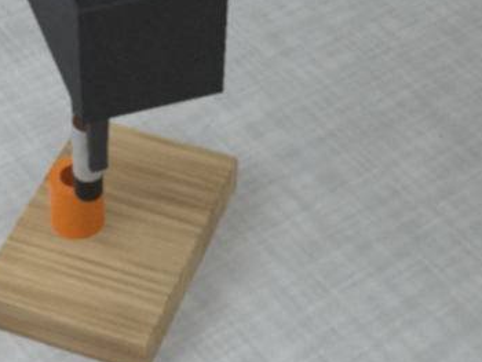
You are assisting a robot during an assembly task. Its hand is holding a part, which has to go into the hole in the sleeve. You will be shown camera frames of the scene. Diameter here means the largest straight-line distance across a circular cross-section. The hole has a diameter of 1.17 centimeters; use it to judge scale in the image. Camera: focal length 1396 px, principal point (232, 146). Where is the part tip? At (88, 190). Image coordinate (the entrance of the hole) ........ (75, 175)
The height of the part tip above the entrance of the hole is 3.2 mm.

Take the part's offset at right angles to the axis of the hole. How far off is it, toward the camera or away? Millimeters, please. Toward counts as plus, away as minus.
+10.6 mm
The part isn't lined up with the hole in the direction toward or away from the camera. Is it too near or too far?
Too near
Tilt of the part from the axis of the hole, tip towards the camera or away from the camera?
Away
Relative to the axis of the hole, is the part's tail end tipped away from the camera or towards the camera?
Towards
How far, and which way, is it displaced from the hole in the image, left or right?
4.4 mm right
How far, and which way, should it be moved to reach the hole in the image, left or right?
4.4 mm left
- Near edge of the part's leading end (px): (89, 202)
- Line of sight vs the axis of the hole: 44°
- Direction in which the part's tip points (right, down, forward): [-0.07, 0.55, 0.83]
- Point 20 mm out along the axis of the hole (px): (73, 136)
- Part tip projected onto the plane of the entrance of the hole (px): (88, 196)
